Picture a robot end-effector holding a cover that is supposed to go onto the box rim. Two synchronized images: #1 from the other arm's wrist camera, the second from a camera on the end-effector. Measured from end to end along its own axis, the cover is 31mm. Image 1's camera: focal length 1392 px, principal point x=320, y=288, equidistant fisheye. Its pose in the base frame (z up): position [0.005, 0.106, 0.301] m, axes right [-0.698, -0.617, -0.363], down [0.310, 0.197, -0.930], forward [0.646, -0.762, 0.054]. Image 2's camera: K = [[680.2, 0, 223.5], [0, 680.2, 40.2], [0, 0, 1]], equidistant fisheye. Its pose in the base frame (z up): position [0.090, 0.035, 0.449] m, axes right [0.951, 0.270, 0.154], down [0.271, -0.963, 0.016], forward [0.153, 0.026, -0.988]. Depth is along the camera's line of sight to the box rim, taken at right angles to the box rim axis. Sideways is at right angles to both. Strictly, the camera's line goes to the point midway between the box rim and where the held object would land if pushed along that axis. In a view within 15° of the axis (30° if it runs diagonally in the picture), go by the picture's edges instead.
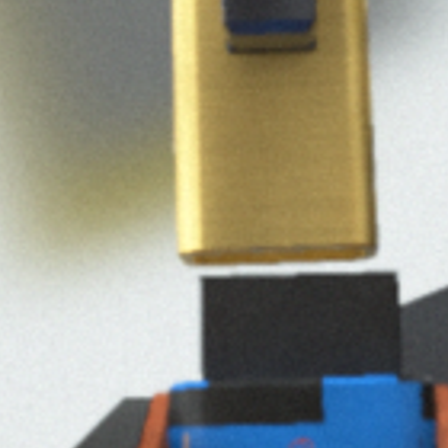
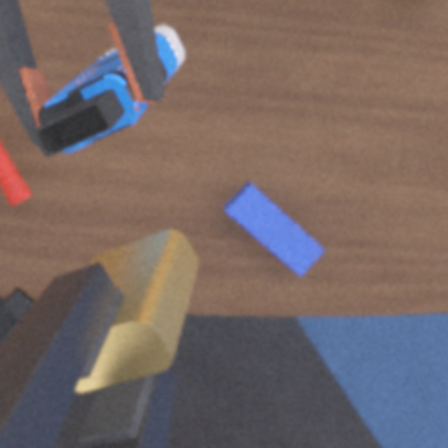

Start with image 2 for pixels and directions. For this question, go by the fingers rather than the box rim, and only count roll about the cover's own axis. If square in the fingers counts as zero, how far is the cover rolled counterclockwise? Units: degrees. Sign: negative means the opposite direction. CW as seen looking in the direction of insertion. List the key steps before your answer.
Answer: Across its leading end, its midline runs from x=131, y=242 to x=157, y=284
Square in the fingers, that would run from x=131, y=242 to x=157, y=284
So it's rolled about 0°
=> 0

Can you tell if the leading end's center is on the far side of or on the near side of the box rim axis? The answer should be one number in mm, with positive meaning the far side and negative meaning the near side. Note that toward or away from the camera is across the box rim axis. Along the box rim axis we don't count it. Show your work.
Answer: Image 2: leading end at x=144, y=263, box rim at x=71, y=130
Image 1: leading end at x=278, y=257, box rim at x=299, y=277
Let g be the gap along the axis, d the offset away from image 2's camera, and s the offset to the right in image 2
s ≈ 27.7 mm
In image 2 it looks 9.6 mm out along the axis: 0.48 g + 0.86 d - 0.18 s = 9.6
In image 1 it looks 2.3 mm out along the axis: 0.99 g - 0.06 d - 0.11 s = 2.3
Solving: g = 6.2 mm, d = 13.5 mm
=> 13.5

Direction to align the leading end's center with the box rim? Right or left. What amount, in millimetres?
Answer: Left, 27.7 mm
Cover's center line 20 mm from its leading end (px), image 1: x=273, y=86
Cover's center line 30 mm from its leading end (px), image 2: x=107, y=354
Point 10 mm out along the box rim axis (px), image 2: x=54, y=147
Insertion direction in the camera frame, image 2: [0.13, -0.22, 0.97]
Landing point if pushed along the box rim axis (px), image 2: x=151, y=249
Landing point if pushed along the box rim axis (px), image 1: x=280, y=312

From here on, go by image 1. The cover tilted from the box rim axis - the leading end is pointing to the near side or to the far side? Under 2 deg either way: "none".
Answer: none

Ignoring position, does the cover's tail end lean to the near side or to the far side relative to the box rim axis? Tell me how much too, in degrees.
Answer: Far side, 1 deg
